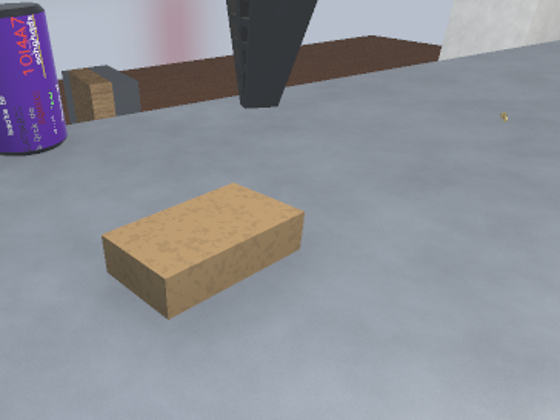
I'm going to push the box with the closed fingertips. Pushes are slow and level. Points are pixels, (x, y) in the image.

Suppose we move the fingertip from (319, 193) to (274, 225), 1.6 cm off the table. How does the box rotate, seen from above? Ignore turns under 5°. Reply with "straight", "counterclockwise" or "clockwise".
clockwise
